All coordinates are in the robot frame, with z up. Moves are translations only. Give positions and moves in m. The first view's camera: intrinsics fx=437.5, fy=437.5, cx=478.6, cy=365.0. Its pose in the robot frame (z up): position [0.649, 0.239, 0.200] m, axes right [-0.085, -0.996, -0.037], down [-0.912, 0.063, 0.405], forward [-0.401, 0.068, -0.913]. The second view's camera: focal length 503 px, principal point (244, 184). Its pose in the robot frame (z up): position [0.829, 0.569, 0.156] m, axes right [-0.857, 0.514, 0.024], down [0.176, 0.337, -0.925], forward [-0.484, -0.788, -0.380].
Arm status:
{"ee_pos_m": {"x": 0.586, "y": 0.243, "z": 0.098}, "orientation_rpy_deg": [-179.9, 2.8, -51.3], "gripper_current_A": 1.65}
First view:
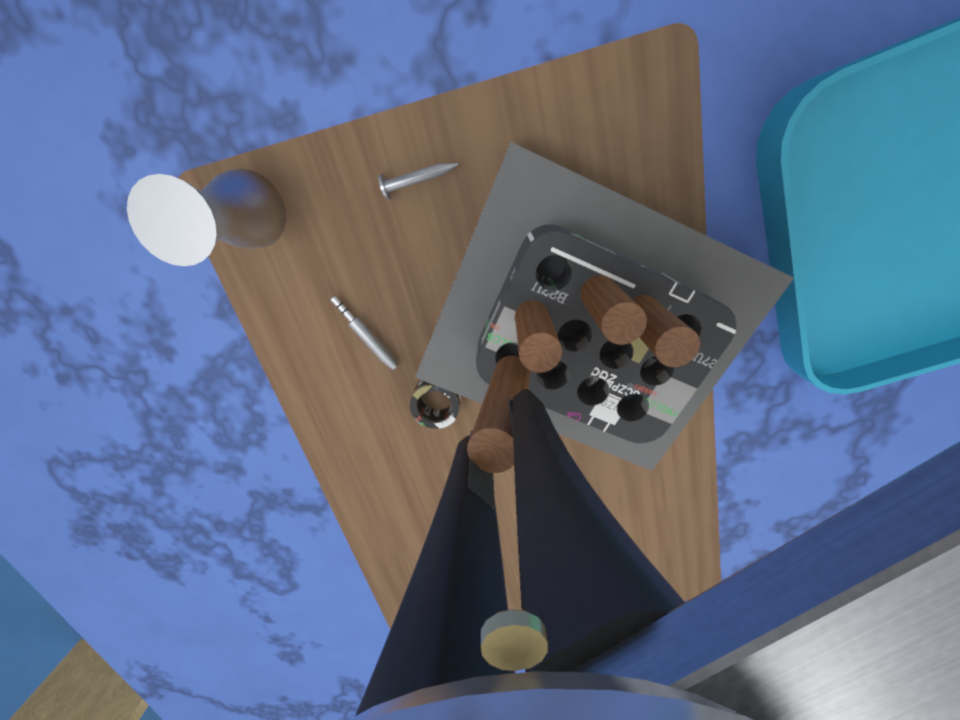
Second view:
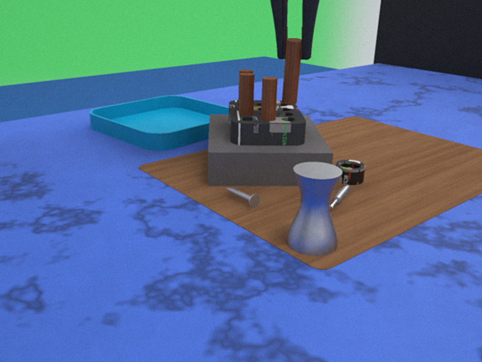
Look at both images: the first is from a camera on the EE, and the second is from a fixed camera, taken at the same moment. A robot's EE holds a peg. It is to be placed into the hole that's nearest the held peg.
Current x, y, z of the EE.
{"x": 0.586, "y": 0.243, "z": 0.098}
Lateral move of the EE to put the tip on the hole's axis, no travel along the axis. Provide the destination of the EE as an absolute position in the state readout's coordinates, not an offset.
{"x": 0.585, "y": 0.243, "z": 0.098}
